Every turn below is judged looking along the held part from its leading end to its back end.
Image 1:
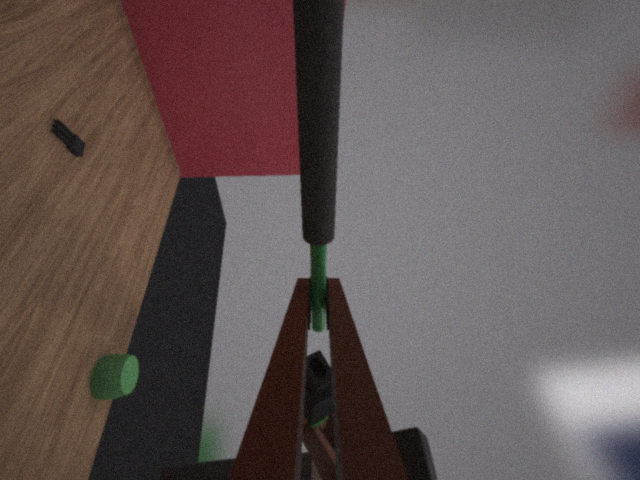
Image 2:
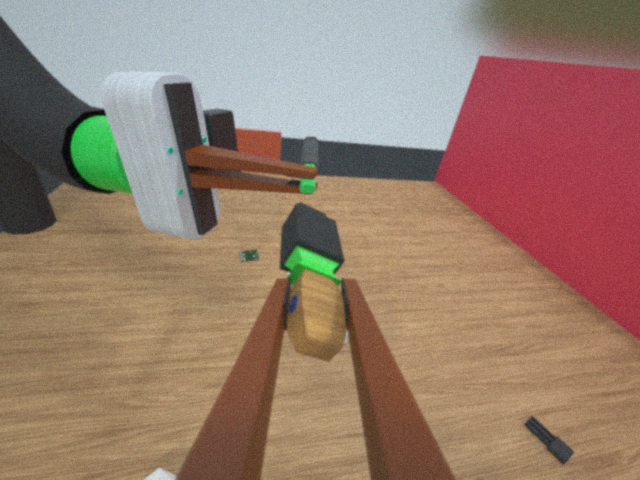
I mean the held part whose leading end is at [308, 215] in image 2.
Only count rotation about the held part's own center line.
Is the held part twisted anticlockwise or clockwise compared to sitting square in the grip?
anticlockwise
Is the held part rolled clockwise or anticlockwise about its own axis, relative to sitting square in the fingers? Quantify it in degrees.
anticlockwise, 30°
